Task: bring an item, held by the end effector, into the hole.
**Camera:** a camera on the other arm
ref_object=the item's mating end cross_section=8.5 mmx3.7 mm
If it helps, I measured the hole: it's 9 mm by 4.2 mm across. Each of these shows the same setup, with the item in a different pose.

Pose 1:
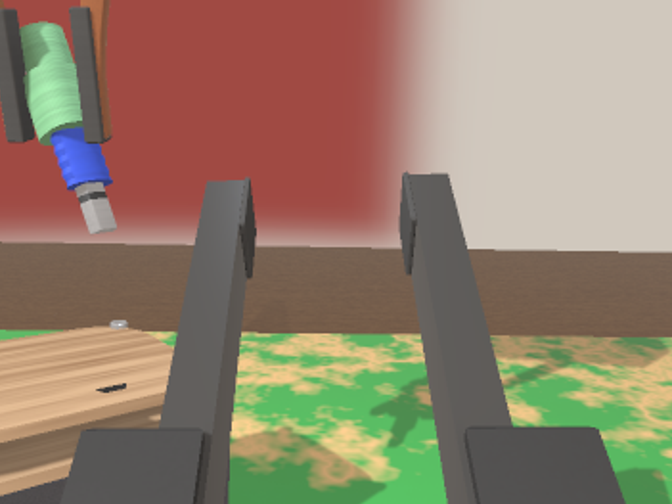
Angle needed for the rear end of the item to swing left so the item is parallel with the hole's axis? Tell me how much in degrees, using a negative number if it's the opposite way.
-17

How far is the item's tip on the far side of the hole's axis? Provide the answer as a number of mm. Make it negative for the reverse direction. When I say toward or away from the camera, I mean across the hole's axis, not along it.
4.0
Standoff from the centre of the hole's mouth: 44.7 mm

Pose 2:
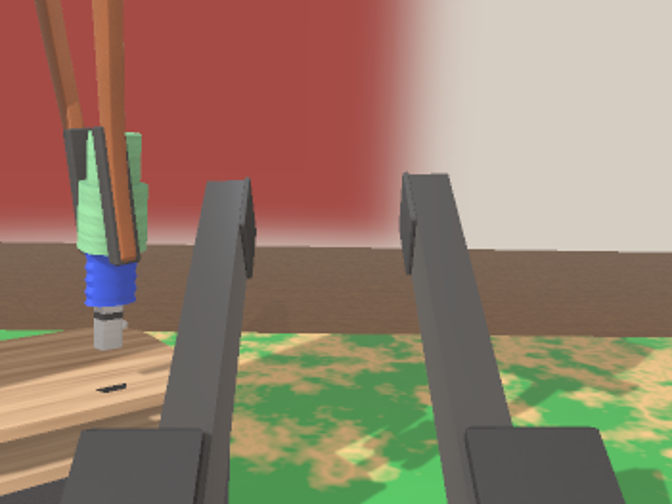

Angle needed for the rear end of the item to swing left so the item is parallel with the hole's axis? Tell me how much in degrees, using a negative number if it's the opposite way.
2

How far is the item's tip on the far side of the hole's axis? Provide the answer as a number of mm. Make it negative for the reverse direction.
3.9
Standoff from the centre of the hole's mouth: 11.1 mm

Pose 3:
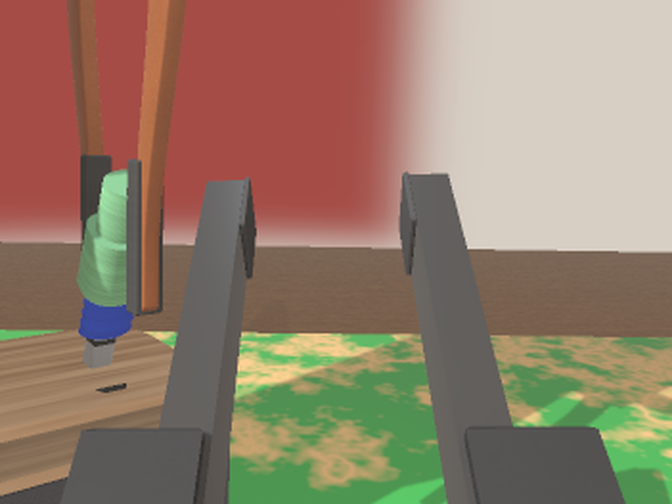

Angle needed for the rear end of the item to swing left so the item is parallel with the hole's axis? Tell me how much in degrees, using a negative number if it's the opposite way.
9

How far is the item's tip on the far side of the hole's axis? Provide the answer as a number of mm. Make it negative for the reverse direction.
2.5
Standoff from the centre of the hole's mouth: 7.1 mm

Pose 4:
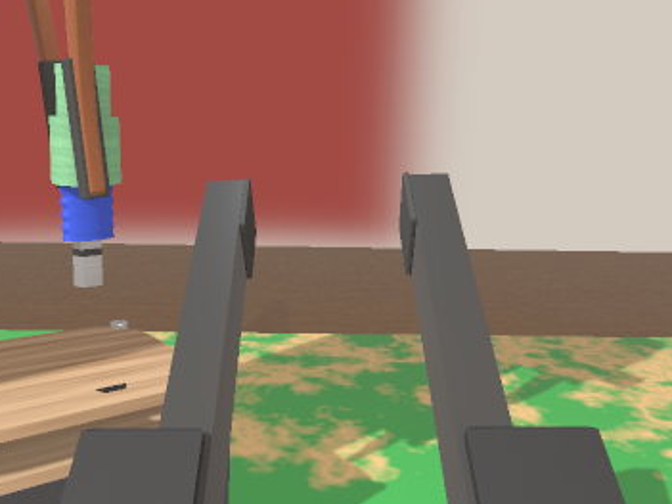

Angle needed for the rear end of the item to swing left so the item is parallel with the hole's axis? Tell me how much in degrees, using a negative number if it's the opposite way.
-1

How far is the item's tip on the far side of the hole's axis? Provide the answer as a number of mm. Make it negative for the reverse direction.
7.9
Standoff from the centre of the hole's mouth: 28.6 mm

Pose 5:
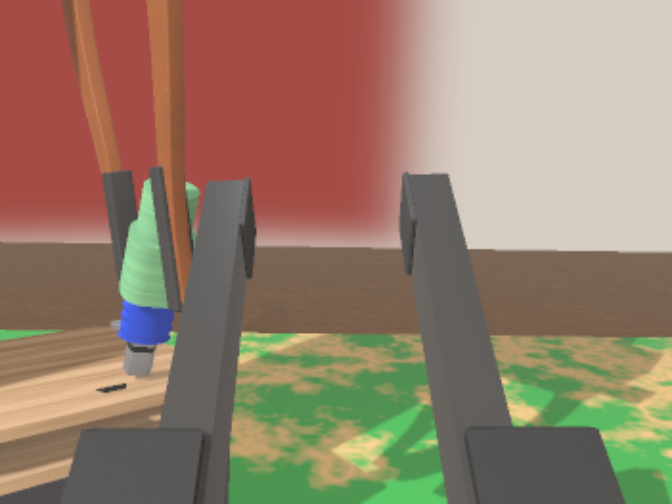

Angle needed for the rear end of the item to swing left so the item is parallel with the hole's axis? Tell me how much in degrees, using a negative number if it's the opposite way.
8

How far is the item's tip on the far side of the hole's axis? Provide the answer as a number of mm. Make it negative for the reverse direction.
6.2
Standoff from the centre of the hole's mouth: 2.2 mm

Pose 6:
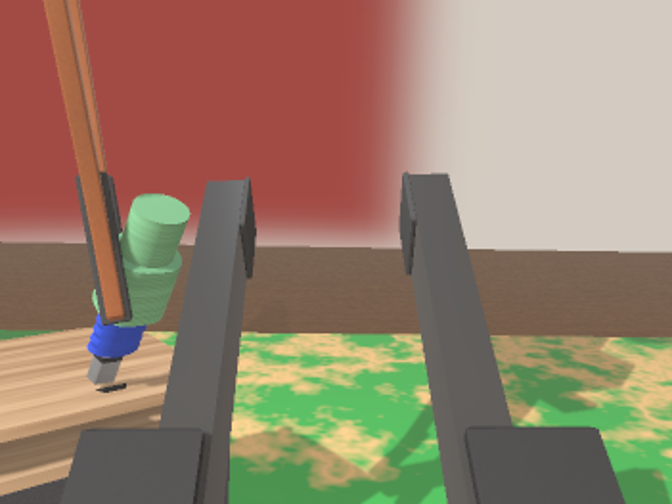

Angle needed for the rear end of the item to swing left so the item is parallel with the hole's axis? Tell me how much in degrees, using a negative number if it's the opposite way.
14

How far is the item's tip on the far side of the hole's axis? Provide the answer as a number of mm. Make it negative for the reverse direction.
1.4
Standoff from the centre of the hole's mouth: 2.6 mm

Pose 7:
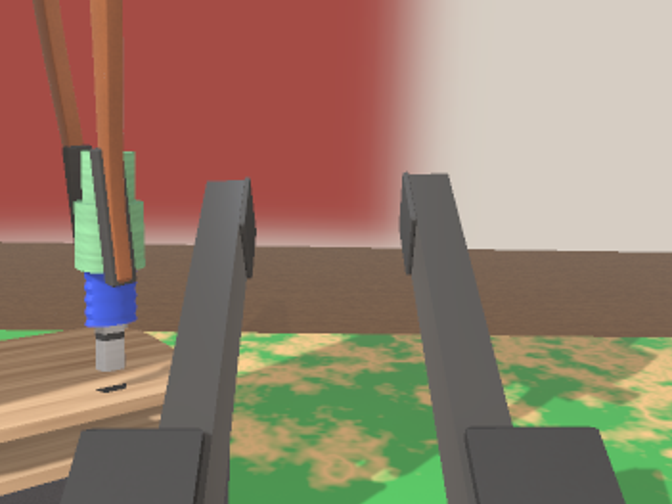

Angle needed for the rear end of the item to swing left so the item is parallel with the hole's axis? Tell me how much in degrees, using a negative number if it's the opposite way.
0

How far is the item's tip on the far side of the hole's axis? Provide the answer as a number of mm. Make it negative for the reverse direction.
0.0
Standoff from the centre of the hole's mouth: 5.9 mm

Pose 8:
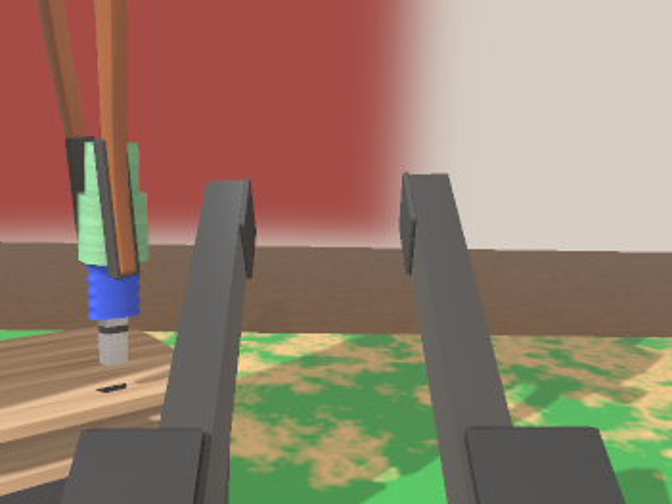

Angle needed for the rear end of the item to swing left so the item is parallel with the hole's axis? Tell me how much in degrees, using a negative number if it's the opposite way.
0

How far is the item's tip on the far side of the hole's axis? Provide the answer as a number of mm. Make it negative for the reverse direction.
-1.5
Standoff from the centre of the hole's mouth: 8.2 mm
